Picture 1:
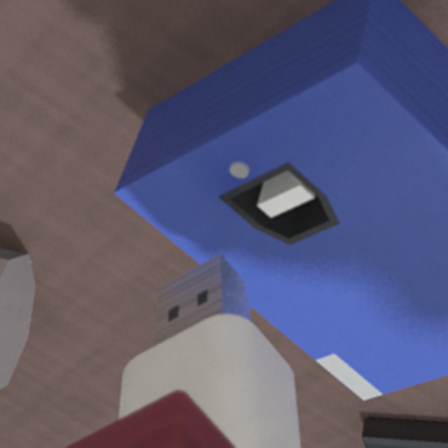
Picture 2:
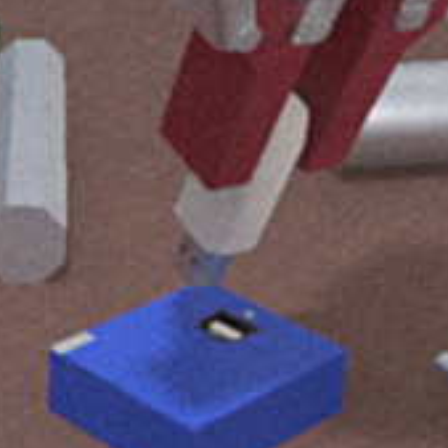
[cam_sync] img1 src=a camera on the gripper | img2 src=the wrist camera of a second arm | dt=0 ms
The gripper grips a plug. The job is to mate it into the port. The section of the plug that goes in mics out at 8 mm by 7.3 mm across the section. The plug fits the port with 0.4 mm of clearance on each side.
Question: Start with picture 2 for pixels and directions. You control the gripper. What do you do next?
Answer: Swing the plug's tail end 16° left and 13° farther from the camera, pivoting on its leading end. Roll it 10° counterclockwise, as seen from its tail end. Move the plug 6.9 mm right and 5.7 mm closer to the camera. Then slide it straight in.

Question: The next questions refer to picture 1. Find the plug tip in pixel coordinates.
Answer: [208, 291]

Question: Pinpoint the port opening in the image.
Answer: [283, 207]

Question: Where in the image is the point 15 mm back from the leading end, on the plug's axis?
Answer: [208, 398]

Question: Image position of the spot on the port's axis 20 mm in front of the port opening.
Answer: [241, 370]

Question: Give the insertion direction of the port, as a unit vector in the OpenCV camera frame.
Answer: [0.25, -0.61, 0.75]

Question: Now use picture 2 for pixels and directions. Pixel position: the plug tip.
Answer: [193, 272]

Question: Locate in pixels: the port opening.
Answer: [225, 326]

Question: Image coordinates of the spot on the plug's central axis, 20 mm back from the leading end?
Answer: [228, 196]

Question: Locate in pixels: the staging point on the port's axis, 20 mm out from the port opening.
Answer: [233, 232]

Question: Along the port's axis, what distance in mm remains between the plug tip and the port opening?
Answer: 7.9 mm

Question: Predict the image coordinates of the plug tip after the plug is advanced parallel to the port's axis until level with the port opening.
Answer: [191, 309]

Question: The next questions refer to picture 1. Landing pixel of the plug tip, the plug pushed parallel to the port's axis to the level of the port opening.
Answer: [226, 233]

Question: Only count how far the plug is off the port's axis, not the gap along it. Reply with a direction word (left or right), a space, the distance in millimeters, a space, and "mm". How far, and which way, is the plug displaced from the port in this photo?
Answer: left 5.3 mm

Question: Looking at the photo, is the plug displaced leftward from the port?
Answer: Yes
